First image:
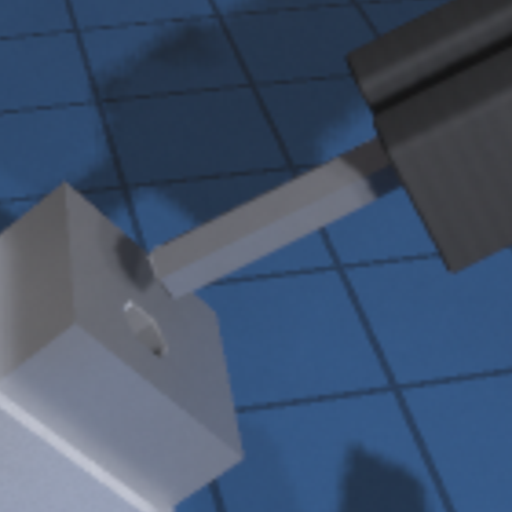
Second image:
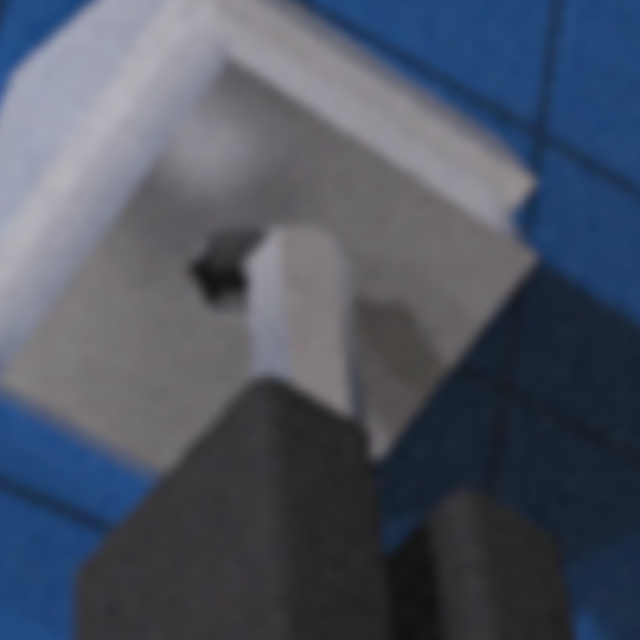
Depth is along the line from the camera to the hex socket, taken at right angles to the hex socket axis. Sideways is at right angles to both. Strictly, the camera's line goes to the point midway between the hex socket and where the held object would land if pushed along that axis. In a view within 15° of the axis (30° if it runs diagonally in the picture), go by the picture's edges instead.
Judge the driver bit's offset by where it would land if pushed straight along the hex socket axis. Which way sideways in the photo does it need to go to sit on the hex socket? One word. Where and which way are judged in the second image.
left
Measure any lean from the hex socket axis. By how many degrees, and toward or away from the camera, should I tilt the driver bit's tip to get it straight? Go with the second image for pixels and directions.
7 degrees, away from the camera.
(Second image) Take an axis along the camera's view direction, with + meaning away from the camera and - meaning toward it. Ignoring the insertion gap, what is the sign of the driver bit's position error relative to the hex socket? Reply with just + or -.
-
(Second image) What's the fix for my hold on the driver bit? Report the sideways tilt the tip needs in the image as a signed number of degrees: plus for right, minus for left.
-10°
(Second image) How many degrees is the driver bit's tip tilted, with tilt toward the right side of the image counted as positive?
10°
